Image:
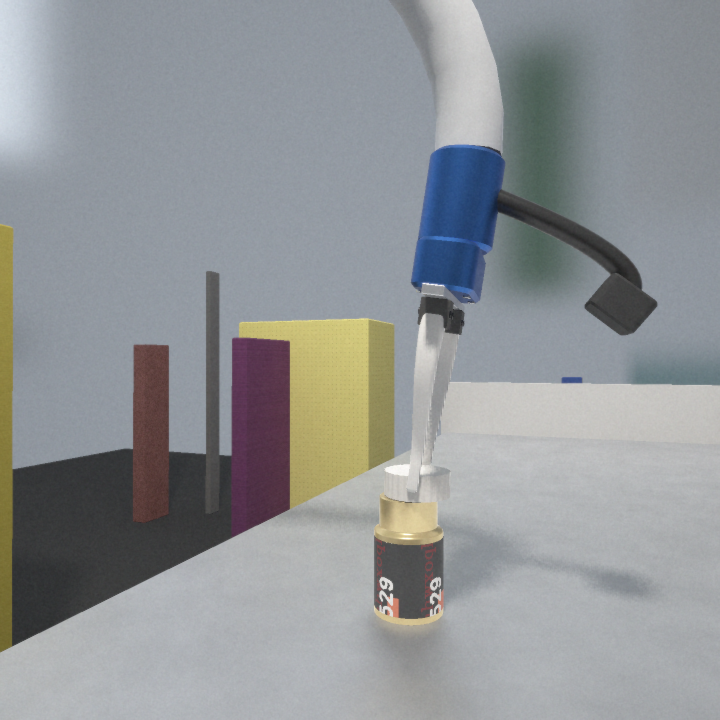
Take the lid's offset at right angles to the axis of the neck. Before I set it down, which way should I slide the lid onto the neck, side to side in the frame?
Left
